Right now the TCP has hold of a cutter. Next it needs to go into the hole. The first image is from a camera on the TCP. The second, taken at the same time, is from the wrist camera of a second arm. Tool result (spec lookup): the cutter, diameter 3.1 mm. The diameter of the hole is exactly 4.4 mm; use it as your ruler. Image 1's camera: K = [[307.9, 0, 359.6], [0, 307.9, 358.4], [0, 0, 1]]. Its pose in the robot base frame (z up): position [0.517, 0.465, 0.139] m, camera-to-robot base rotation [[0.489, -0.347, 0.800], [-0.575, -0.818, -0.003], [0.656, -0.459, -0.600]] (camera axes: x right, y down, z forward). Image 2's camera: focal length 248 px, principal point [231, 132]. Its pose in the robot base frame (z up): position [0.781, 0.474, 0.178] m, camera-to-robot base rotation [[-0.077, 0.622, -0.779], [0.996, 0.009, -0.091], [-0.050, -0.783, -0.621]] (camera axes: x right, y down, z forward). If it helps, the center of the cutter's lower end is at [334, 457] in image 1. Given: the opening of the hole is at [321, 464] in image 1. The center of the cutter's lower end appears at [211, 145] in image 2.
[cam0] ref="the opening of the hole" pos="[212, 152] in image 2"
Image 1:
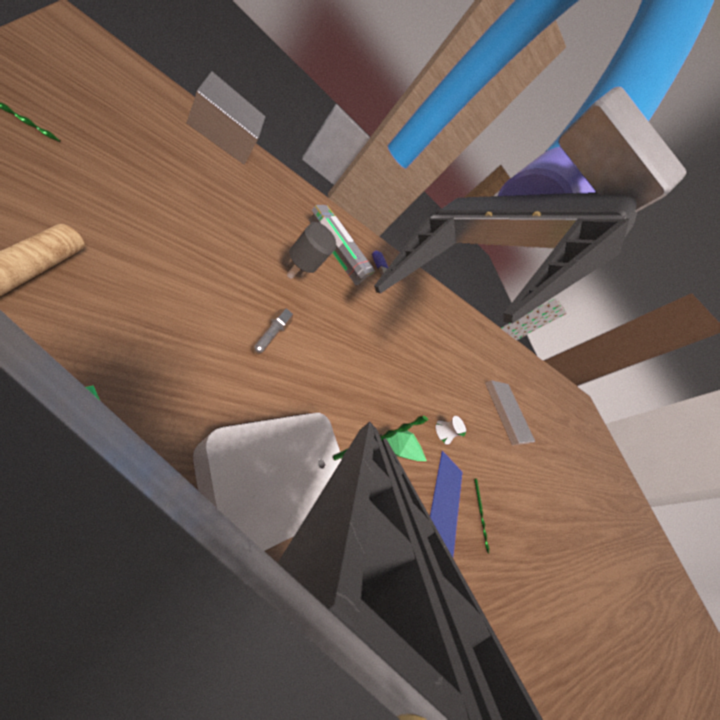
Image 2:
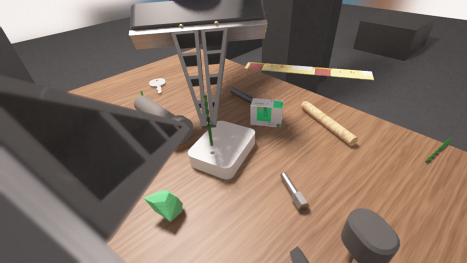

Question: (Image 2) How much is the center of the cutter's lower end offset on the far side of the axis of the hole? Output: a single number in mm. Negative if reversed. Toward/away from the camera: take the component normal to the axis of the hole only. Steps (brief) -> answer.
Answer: Image 2: leading end at [211, 145], hole at [212, 152]
Image 1: leading end at [334, 457], hole at [321, 464]
Let g be the gap along the axis, d the offset away from image 2's camera, and s the offset to the right in image 2
s ≈ 0.1 mm
In image 2 it looks 7.1 mm out along the axis: 0.74 g + 0.68 d = 7.1
In image 1 it looks 6.3 mm out along the axis: 0.62 g - 0.67 d - 0.41 s = 6.3
Solving: g = 9.9 mm, d = -0.3 mm
Answer: -0.3
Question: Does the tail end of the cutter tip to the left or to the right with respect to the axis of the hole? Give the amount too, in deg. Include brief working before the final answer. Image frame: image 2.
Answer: Leading end at [211, 145]
50 mm back along its center line: [205, 98]
If it were straight, that would be at [205, 98]
The difference has a component of 0.0 px to the left
At about 1.24 px/mm, that's 0.0 / 1.24 = 0.0 mm
Its tail end leans asin(0.0 / 50) = 0° that way
Answer: 0°
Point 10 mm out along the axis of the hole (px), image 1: [334, 458]
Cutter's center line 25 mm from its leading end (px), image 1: [371, 441]
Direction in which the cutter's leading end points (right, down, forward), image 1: [-0.66, 0.46, 0.60]
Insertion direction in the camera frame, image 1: [-0.66, 0.46, 0.60]
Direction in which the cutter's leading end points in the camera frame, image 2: [0.05, 0.78, 0.62]
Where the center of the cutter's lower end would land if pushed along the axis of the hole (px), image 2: [212, 153]
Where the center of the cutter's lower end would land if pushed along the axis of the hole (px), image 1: [321, 463]
